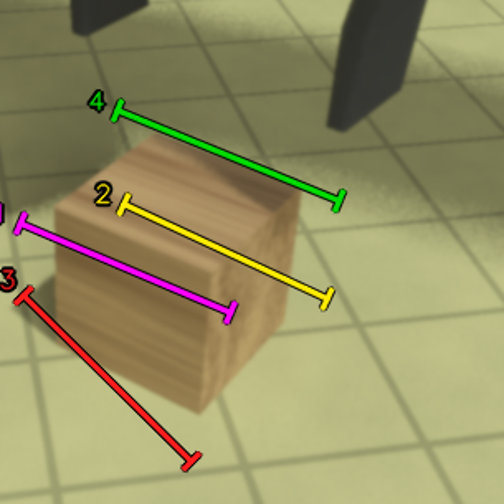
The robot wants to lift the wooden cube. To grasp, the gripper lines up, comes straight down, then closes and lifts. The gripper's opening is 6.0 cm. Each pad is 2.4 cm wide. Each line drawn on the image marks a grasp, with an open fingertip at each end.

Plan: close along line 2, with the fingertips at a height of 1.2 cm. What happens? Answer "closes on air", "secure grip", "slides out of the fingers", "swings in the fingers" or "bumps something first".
secure grip
